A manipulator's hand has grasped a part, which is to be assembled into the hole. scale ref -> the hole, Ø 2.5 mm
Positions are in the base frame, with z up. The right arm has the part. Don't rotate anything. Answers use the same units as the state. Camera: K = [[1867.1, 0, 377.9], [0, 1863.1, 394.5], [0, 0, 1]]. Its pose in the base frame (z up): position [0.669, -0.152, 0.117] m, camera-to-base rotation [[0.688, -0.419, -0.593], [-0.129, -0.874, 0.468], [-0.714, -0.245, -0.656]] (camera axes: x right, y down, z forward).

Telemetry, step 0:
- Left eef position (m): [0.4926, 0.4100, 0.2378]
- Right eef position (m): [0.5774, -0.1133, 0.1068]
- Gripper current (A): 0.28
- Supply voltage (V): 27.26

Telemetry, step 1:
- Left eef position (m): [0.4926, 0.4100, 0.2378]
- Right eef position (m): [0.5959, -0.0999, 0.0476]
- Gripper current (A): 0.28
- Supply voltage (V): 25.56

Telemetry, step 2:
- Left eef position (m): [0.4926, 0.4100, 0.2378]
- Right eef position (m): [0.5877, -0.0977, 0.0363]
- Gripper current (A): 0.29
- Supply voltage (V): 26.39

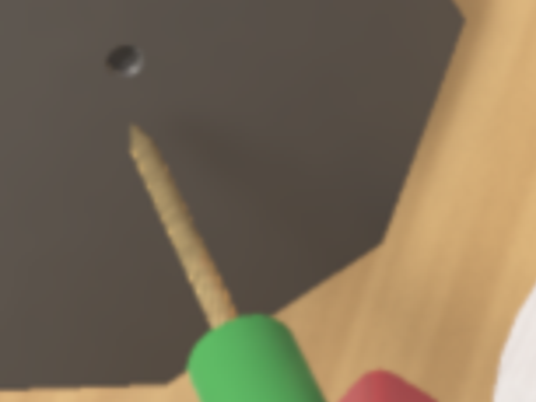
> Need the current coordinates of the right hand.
[0.5877, -0.0977, 0.0363]
